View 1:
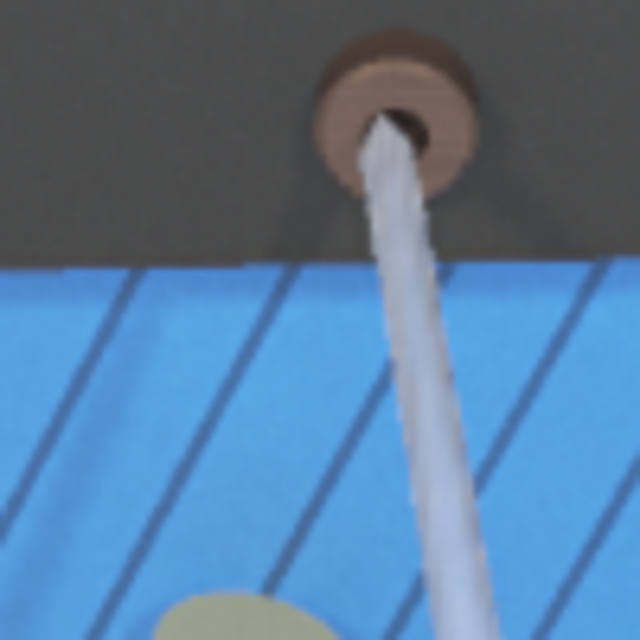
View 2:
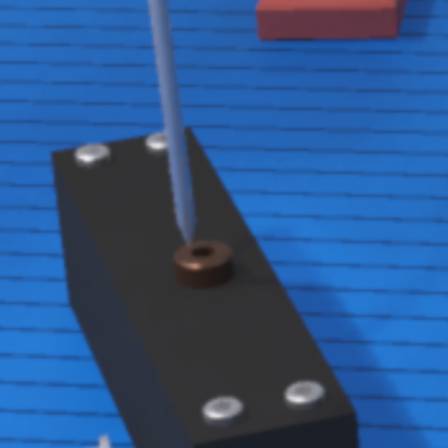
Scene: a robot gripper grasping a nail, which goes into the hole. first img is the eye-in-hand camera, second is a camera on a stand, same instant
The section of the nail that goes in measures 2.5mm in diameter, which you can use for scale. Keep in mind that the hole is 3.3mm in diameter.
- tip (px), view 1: (381, 119)
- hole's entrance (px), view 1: (395, 137)
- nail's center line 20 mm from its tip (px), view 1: (417, 339)
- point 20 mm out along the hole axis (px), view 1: (383, 362)
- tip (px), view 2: (189, 247)
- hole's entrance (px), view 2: (202, 252)
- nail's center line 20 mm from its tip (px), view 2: (171, 107)
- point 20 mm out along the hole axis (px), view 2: (189, 118)
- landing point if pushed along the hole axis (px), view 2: (190, 256)
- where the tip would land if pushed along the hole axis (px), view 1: (381, 105)

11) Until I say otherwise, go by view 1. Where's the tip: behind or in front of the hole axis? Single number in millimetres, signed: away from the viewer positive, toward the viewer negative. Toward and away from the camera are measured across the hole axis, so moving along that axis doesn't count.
-1.8

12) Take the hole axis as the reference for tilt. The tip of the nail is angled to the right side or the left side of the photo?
It is angled to the left side.

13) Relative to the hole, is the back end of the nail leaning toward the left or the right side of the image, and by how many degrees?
Toward the right side, 6 degrees

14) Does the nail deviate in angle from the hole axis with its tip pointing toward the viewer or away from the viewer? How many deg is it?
1 degree away

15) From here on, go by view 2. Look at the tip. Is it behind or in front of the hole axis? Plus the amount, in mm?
0.9 mm in front
